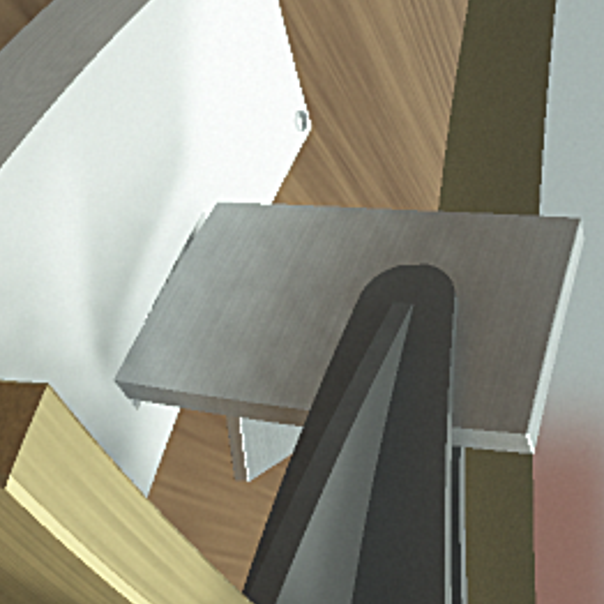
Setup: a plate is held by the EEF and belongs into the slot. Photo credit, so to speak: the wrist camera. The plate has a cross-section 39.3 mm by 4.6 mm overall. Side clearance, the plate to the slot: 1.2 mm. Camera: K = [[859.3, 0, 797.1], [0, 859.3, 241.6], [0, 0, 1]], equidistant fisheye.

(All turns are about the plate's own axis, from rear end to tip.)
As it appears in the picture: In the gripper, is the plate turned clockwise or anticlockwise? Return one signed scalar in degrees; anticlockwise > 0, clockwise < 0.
0

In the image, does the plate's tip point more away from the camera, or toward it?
Away
